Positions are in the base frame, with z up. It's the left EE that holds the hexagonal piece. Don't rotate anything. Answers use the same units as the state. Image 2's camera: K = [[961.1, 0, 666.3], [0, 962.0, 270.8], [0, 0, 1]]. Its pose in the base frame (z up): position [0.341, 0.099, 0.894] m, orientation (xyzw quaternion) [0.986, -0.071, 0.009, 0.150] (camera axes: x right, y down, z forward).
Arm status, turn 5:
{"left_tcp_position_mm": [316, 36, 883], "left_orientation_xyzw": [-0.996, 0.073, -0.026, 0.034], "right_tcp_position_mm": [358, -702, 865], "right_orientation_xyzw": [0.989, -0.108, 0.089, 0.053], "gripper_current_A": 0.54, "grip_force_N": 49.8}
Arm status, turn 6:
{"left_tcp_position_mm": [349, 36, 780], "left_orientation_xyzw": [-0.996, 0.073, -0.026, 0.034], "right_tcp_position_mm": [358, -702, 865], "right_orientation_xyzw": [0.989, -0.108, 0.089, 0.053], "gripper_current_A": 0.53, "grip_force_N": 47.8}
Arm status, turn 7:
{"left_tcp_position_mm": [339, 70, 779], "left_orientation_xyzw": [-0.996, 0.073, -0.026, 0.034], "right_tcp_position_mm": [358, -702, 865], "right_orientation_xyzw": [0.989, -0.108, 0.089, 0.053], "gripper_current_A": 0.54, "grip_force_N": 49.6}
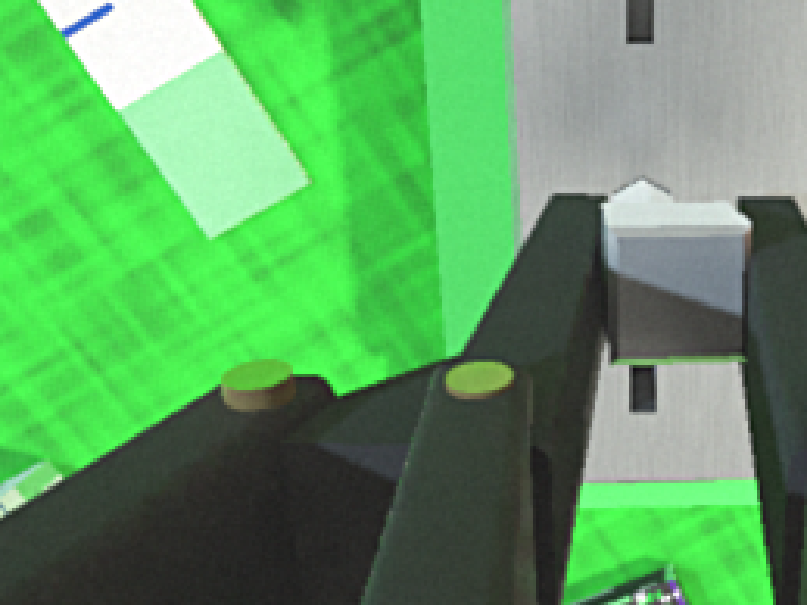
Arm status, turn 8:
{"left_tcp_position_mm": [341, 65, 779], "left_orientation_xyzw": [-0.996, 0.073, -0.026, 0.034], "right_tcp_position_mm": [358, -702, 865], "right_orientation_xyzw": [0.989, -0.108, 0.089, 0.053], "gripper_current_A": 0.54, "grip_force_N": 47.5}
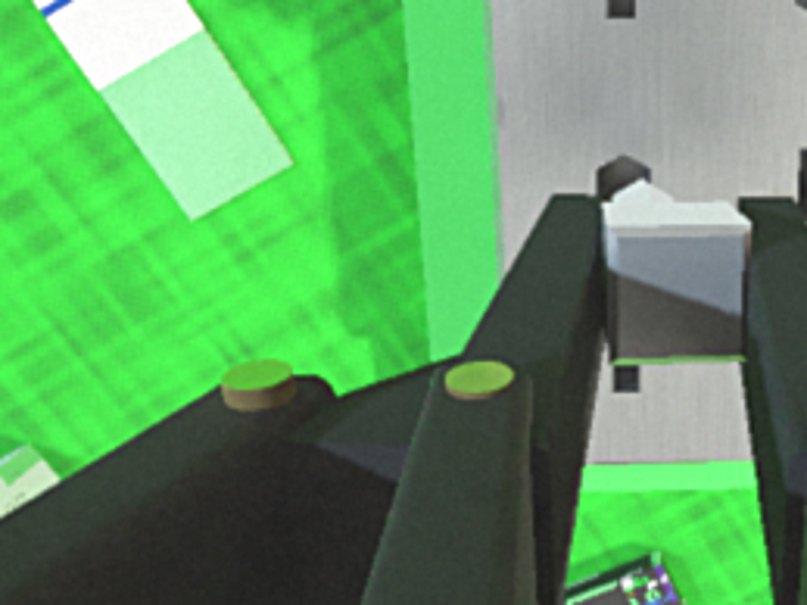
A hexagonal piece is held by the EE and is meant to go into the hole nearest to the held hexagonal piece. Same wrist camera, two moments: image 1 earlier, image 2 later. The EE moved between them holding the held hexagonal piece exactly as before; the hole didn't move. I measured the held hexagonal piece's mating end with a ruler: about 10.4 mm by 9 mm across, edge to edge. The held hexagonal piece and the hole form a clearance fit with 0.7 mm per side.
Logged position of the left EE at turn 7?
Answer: [339, 70, 779]
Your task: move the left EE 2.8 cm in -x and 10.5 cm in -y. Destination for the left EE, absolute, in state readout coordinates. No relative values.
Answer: [313, -40, 779]
